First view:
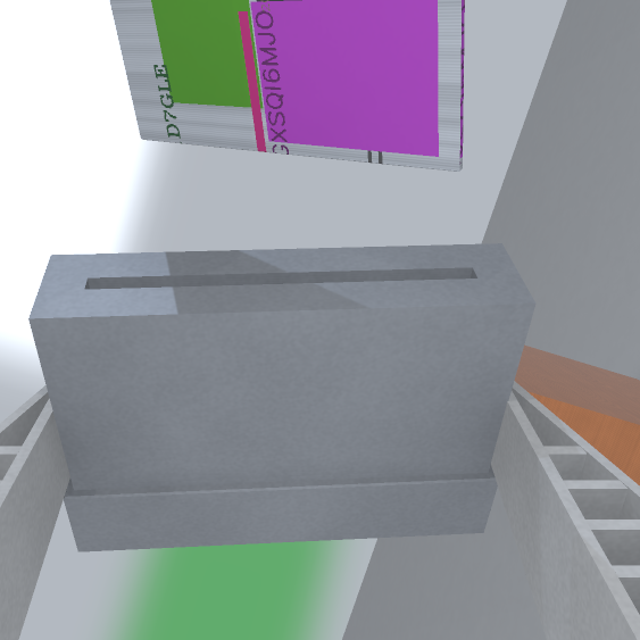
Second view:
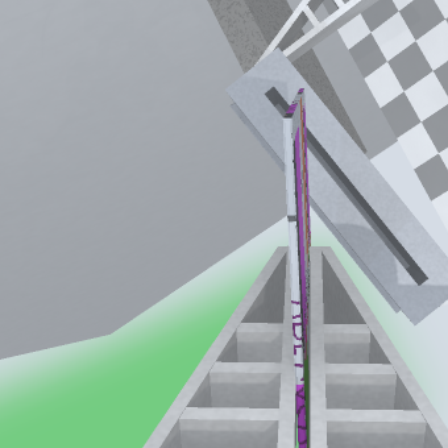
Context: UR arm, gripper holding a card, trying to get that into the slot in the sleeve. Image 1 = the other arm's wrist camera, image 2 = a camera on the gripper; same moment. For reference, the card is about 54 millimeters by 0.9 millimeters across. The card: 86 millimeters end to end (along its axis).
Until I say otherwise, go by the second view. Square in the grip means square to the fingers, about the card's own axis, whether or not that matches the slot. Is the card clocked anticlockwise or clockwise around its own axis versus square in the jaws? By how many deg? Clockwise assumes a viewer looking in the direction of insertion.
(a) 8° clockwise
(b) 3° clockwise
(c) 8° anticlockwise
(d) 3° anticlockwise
d
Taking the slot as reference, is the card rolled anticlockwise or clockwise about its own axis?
clockwise
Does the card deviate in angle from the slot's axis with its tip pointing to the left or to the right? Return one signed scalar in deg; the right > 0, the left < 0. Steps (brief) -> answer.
Tip at [307, 217]
50 mm back along its center line: [304, 280]
If it were straight, that would be at [309, 225]
The difference has a component of 5.0 px to the left
At about 6.66 px/mm, that's 5.0 / 6.66 = 0.8 mm
Its tail end leans asin(0.8 / 50) = 1° that way, so its tip points to the right
=> 1
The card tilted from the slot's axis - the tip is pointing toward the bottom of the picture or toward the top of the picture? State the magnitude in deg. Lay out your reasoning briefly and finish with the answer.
Tip at [307, 217]
50 mm back along its center line: [304, 280]
If it were straight, that would be at [309, 225]
The difference has a component of 55.5 px toward the bottom of the picture
At about 6.68 px/mm, that's 55.5 / 6.68 = 8.3 mm
Its tail end leans asin(8.3 / 50) = 10° that way, so its tip points toward the top of the picture
=> up, 10°
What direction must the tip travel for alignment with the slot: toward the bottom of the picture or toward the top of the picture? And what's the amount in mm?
up, 6.8 mm
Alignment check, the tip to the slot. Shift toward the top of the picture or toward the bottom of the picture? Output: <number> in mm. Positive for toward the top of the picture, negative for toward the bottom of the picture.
6.8
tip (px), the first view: [280, 153]
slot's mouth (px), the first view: [283, 278]
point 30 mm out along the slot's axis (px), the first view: [285, 68]
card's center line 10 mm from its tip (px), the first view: [271, 82]
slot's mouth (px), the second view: [346, 185]
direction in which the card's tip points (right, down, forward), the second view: [0.02, -0.14, 0.99]
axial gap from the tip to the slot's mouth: 14.1 mm
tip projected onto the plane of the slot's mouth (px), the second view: [307, 215]
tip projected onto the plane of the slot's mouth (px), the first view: [280, 237]
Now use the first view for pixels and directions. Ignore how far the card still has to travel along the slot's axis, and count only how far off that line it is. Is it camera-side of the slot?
No.
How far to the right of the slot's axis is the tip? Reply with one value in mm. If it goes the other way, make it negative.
-0.6
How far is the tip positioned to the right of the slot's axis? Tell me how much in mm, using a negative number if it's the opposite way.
-0.6
